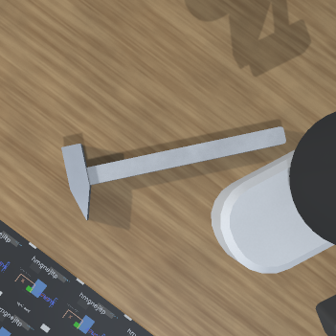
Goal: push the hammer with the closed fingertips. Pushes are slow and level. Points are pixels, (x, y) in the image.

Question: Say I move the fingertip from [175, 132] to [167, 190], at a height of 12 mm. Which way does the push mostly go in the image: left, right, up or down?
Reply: down

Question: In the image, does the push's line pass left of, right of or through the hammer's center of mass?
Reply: Right of it

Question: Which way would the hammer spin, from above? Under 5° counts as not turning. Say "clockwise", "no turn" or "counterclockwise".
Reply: clockwise
